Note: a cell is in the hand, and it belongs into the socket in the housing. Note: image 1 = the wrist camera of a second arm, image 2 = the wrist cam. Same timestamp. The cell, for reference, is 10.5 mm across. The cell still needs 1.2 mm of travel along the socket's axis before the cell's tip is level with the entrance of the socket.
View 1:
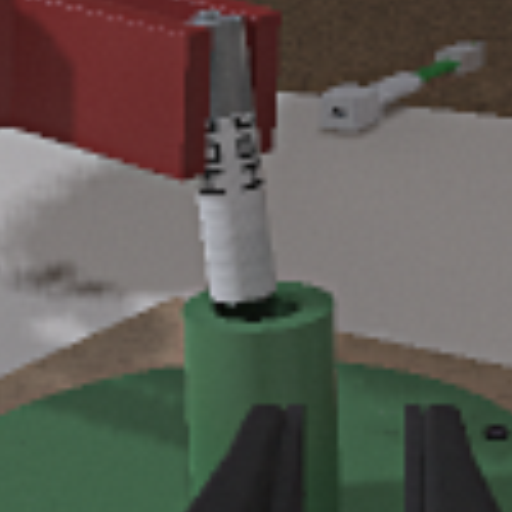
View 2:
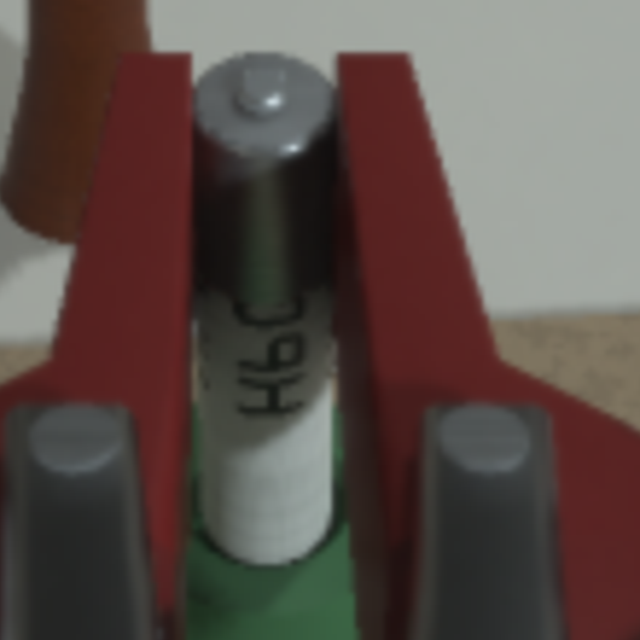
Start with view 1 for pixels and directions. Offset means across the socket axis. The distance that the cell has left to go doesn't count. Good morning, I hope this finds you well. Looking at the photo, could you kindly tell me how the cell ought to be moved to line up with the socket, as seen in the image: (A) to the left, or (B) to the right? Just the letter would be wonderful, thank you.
B
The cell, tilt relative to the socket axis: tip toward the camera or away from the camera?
Toward
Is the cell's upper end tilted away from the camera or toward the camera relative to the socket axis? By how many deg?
Away, 5°
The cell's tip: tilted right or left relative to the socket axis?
Right
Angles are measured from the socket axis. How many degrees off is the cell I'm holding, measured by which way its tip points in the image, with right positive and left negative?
5°
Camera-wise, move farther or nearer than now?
Nearer
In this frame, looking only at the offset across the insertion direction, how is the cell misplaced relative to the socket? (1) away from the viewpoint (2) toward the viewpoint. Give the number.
1
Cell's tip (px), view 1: [244, 294]
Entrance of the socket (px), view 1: [258, 305]
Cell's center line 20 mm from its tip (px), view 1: [228, 170]
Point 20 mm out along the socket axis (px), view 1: [253, 181]
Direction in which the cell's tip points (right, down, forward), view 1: [0.12, 0.99, 0.11]
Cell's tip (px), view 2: [266, 509]
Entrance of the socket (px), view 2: [264, 494]
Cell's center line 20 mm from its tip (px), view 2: [265, 336]
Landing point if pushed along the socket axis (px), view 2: [266, 520]
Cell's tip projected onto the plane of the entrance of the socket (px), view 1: [244, 302]
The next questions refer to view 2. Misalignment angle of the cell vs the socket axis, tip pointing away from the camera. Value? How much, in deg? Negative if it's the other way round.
7
